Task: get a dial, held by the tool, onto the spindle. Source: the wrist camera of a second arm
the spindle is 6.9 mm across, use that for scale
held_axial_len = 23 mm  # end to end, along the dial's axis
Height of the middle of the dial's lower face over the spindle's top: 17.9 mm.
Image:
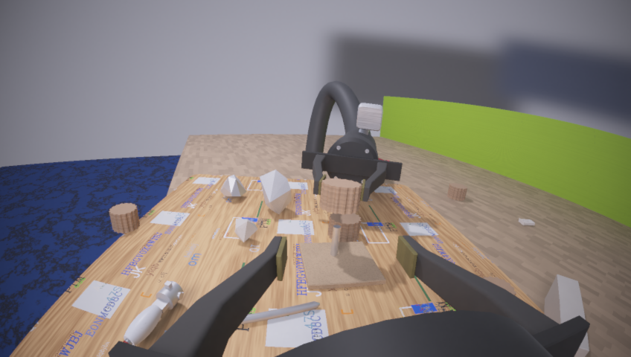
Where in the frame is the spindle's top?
(337, 226)
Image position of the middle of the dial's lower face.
(339, 207)
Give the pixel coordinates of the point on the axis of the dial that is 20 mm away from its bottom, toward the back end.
(341, 185)
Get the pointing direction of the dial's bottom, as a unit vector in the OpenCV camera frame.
[-0.09, 0.98, 0.20]
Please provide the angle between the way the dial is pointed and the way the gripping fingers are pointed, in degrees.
84°
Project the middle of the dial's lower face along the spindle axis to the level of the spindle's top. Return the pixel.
(337, 225)
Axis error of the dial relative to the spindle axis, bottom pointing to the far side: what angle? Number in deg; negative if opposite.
-5
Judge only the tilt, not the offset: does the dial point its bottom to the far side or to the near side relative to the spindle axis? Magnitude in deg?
Near side, 5°
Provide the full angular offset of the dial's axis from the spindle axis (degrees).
5°
